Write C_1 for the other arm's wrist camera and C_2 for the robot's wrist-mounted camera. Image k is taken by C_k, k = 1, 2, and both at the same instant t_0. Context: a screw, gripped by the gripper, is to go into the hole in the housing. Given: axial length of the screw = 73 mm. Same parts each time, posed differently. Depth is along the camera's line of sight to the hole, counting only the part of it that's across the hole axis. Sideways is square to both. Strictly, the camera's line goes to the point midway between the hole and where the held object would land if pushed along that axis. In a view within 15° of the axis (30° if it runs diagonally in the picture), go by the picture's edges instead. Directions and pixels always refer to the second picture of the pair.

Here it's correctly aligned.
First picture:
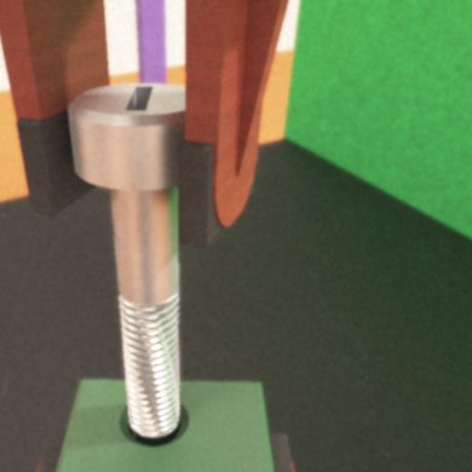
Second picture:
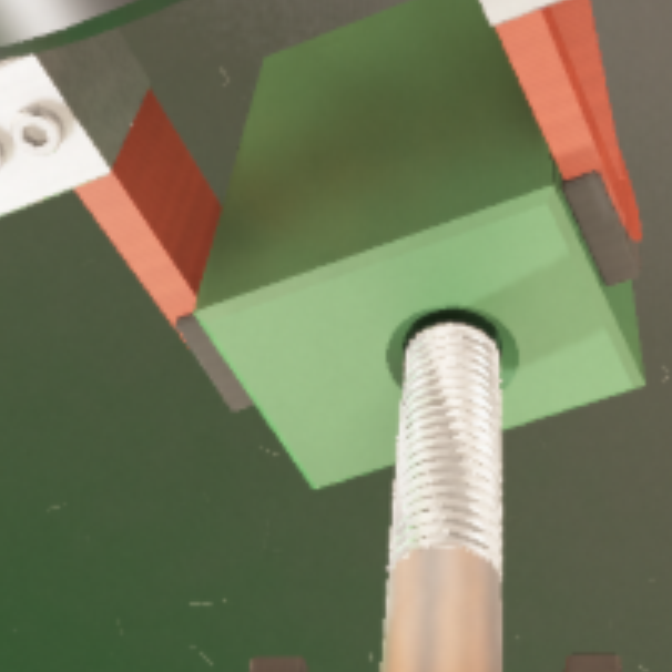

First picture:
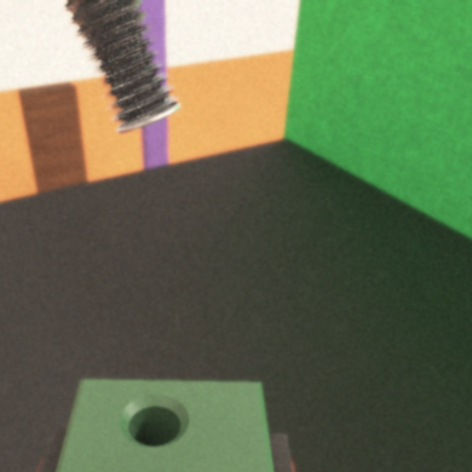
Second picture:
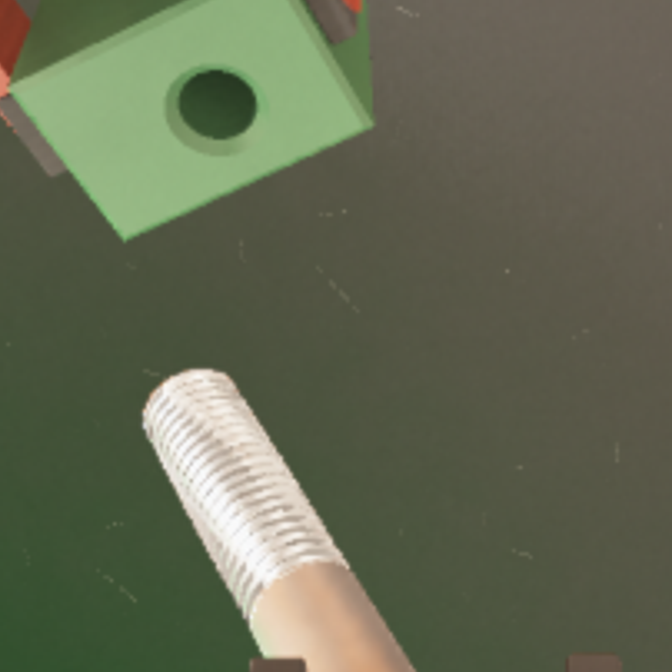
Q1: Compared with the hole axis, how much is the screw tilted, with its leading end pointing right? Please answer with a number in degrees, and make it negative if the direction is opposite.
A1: -22
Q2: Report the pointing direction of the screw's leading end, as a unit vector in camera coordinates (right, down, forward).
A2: [-0.48, -0.49, 0.73]

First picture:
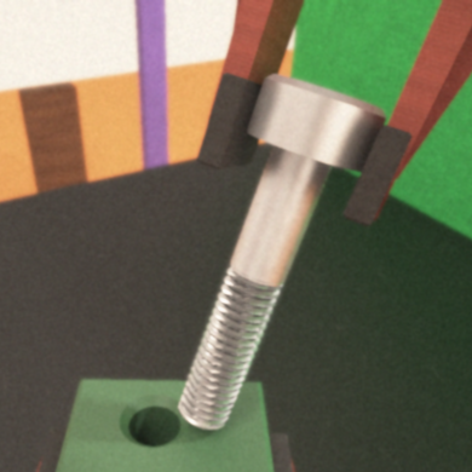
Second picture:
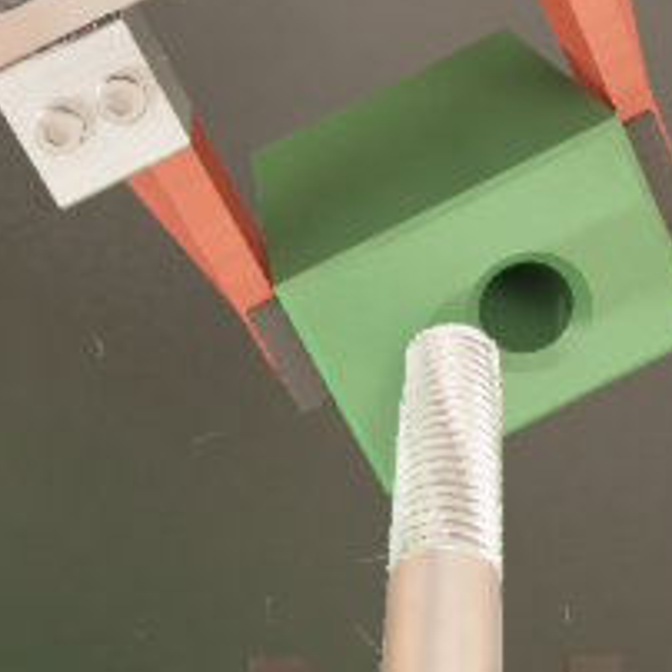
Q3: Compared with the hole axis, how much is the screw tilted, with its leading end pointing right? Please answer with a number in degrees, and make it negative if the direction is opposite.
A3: 17
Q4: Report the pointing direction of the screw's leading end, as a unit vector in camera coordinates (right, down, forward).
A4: [-0.01, -0.59, 0.80]

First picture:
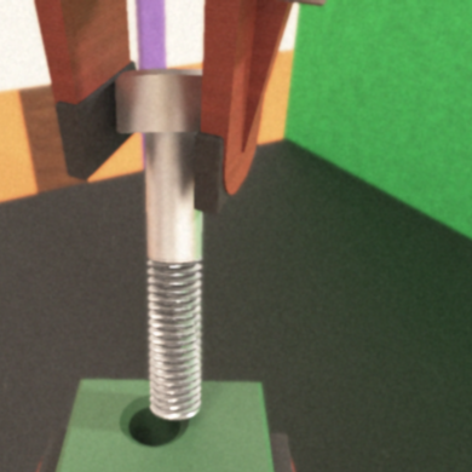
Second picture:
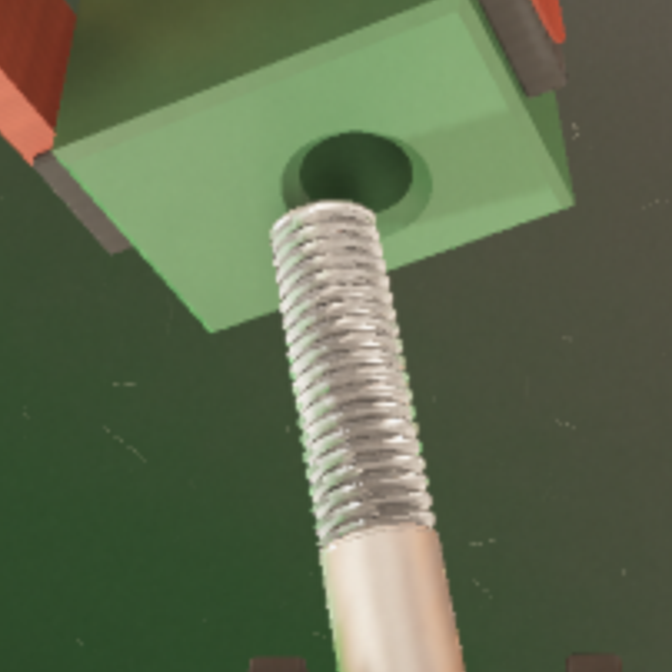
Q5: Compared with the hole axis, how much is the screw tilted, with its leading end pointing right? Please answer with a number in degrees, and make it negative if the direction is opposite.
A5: -8
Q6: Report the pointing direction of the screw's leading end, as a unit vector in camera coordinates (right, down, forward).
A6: [-0.21, -0.87, 0.44]

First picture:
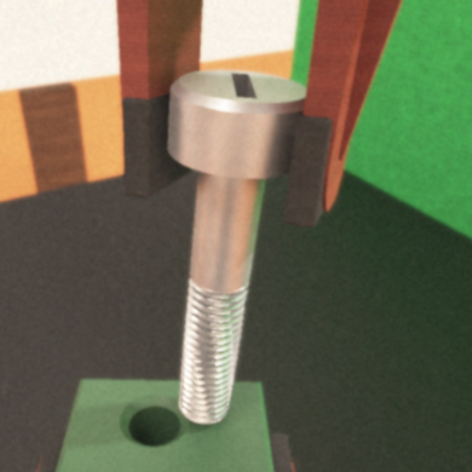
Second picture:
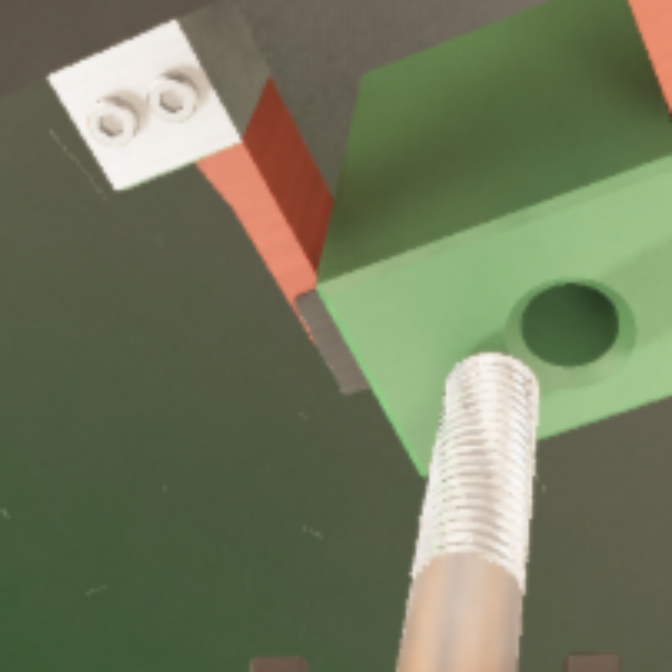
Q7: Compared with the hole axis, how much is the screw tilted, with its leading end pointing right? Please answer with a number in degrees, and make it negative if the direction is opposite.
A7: 4
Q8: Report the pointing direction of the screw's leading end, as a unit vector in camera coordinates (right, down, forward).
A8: [0.07, -0.52, 0.85]
